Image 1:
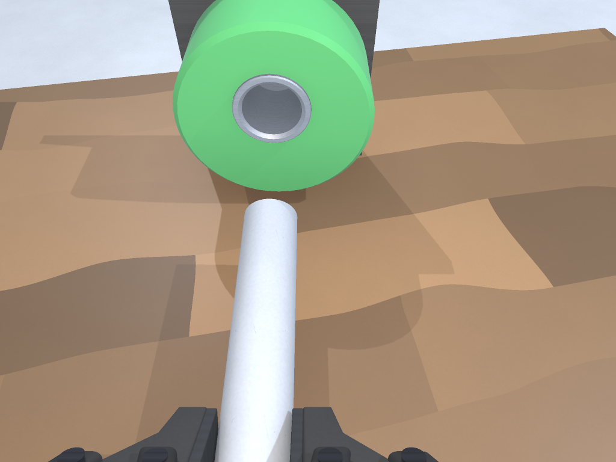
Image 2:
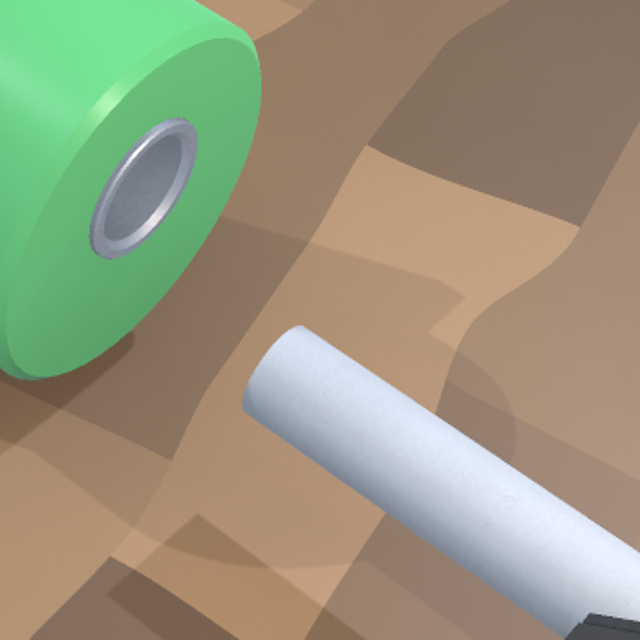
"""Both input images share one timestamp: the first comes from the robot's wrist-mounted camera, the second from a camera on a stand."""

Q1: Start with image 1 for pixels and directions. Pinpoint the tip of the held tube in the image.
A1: (270, 217)
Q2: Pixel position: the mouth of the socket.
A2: (271, 112)
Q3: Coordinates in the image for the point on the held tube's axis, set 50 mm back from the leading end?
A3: (260, 368)
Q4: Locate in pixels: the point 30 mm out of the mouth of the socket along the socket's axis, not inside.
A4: (266, 174)
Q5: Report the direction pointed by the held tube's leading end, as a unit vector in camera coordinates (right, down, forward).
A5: [0.00, -0.76, 0.65]
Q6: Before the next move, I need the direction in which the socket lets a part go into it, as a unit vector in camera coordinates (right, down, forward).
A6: [0.00, -0.76, 0.65]
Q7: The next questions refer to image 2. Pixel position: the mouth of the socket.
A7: (148, 191)
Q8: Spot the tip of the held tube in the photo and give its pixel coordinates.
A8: (274, 369)
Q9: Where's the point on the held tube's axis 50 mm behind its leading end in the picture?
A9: (540, 553)
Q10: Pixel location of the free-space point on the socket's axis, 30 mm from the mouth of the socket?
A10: (297, 291)
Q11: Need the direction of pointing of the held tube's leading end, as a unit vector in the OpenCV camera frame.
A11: [-0.74, -0.50, 0.45]
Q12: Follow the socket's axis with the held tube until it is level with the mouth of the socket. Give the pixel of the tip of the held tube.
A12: (133, 272)
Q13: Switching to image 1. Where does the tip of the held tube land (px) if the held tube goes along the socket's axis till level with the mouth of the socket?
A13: (275, 156)
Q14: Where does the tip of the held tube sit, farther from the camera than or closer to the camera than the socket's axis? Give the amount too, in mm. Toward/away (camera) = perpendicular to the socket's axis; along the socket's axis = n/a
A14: farther, 19 mm
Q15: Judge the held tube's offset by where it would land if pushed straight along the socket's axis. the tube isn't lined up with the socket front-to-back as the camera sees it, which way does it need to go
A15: forward, toward the camera
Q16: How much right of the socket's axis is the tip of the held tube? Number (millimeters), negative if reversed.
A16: 2
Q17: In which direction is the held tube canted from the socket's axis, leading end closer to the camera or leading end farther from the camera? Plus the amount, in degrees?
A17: 0°
